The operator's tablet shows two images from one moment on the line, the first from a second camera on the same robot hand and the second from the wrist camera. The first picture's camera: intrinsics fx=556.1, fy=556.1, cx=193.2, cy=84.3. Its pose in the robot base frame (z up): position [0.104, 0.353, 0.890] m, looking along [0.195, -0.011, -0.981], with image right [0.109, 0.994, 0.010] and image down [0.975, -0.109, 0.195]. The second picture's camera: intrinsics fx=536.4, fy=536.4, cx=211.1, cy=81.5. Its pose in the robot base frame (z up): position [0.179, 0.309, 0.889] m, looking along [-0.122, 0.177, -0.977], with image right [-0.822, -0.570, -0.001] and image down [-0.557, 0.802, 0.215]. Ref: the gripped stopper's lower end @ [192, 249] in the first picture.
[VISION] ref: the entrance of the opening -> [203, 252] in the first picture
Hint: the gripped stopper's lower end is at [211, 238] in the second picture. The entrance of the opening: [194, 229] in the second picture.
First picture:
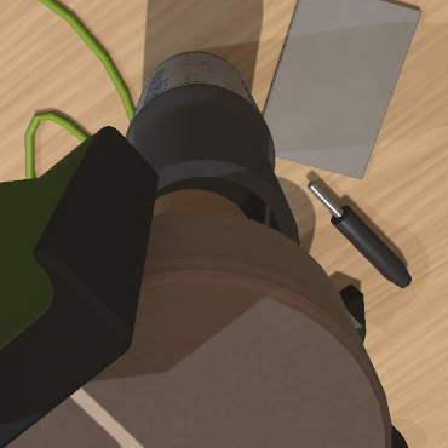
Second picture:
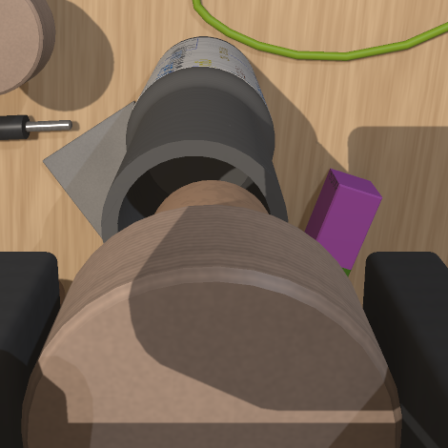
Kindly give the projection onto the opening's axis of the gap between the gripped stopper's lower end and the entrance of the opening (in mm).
4
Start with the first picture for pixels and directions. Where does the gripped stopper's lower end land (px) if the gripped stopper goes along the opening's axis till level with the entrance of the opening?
[192, 240]
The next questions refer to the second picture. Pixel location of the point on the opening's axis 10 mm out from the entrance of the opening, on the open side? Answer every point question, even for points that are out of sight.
[192, 257]
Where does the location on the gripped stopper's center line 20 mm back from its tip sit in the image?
[211, 307]
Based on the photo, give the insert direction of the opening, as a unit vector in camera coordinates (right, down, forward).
[0.00, -0.22, 0.98]
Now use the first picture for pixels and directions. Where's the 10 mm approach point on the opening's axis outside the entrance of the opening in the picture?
[205, 281]
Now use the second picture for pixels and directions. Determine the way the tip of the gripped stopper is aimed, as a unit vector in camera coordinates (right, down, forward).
[0.00, -0.22, 0.98]
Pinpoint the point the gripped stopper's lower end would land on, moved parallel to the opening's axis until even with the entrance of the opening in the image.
[211, 228]
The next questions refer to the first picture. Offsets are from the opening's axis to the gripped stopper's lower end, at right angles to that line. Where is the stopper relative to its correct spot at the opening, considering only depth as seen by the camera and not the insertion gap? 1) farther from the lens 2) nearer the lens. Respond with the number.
2
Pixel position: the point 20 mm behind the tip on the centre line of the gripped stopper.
[193, 319]
